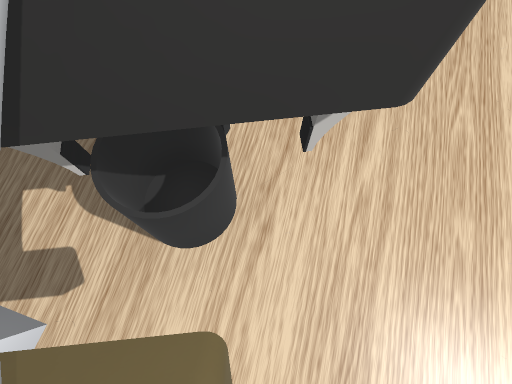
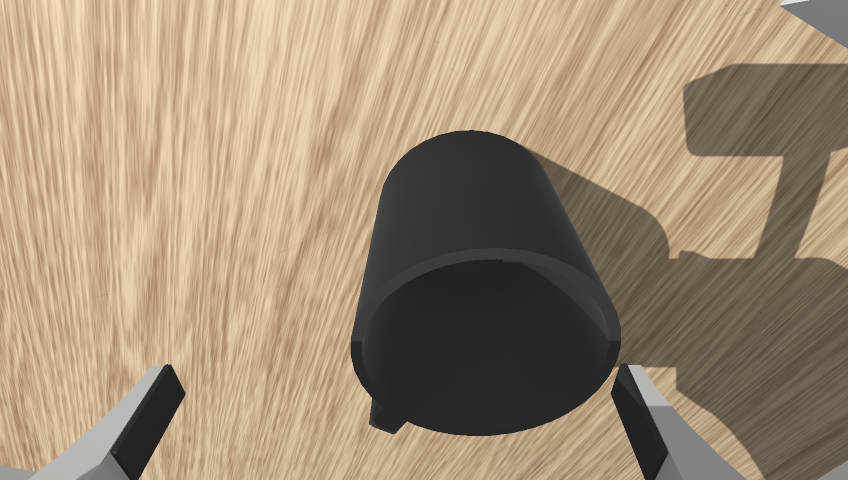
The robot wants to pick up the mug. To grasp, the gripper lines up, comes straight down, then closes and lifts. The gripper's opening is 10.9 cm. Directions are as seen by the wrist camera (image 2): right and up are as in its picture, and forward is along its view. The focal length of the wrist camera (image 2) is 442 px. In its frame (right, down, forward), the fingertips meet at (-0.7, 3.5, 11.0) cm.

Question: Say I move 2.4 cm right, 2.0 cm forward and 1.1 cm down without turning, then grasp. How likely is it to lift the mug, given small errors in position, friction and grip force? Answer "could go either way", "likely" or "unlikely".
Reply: unlikely

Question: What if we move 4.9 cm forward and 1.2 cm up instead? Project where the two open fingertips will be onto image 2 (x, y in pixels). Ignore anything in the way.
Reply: (253, 302) and (555, 301)

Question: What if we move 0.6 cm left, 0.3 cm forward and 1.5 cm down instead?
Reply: (163, 431) and (585, 432)
